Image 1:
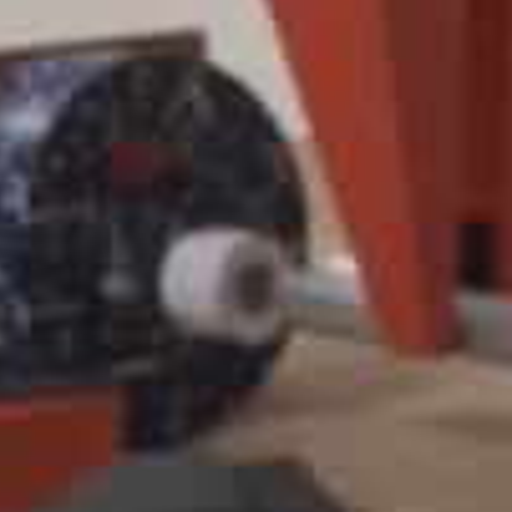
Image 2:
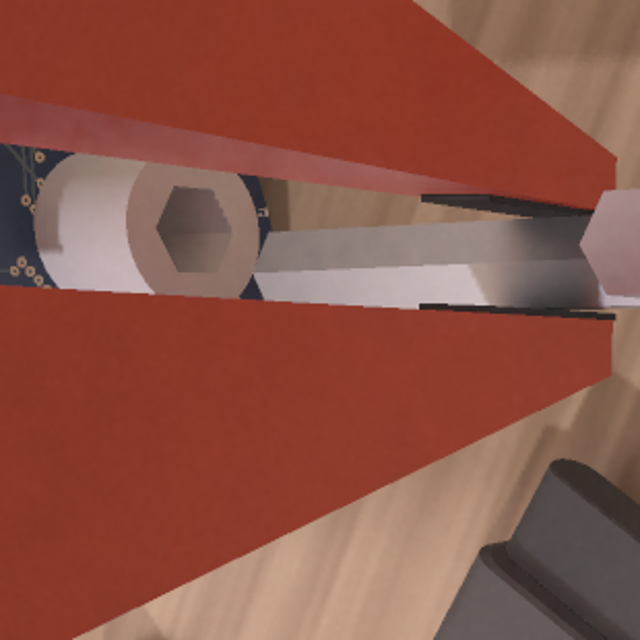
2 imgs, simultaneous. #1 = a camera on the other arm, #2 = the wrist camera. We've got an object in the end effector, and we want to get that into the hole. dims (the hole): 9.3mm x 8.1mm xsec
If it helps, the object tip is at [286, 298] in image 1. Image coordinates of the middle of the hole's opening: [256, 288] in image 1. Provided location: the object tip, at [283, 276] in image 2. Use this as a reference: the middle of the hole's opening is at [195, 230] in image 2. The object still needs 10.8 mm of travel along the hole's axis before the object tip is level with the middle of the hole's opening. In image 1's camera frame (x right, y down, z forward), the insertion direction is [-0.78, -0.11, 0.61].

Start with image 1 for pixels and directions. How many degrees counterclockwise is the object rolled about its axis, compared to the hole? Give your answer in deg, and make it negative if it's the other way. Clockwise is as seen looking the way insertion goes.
-2
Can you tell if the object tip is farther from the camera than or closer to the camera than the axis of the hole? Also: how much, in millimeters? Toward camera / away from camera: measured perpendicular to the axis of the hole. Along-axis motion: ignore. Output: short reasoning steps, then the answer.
Image 1: tip at [286, 298], hole at [256, 288]
Image 2: tip at [283, 276], hole at [195, 230]
Let g be the gap along the axis, d the offset away from image 1's camera, and s the offset downward in image 1
s ≈ 1.0 mm
In image 1 it looks 4.4 mm out along the axis: 0.69 g + 0.72 d = 4.4
In image 2 it looks 4.3 mm across the axis (down is positive): -0.95 d + 0.33 s = 4.3
Solving: g = 10.7 mm, d = -4.2 mm
Answer: closer, 4.2 mm
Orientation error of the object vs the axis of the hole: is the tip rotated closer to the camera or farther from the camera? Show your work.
If it were straight, the object would be seen about 45° from end-on
It's seen about 47° from end-on
Its tail end leans 47 - 45 = 2° farther from the camera, so its tip points closer to the camera
Answer: closer
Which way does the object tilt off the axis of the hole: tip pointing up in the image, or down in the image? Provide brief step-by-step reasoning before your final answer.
Tip at [286, 298]
30 mm back along its center line: [452, 323]
If it were straight, that would be at [447, 316]
The difference has a component of 6.0 px down in the image
At about 7.57 px/mm, that's 6.0 / 7.57 = 0.8 mm
Its tail end leans asin(0.8 / 30) = 2° that way, so its tip points up in the image
Answer: up
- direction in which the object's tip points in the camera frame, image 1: [-0.80, -0.14, 0.58]
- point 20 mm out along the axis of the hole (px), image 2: [361, 227]
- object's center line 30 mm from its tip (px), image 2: [558, 264]
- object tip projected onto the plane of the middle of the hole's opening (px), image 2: [196, 276]
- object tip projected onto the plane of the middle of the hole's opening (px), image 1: [234, 292]
